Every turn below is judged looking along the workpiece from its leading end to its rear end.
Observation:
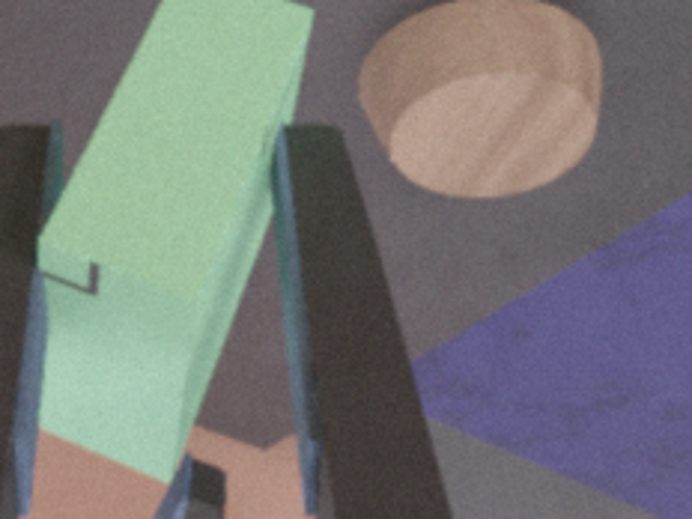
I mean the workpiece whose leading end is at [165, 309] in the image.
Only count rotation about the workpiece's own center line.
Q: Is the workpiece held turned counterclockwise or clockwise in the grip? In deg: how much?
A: counterclockwise, 21°
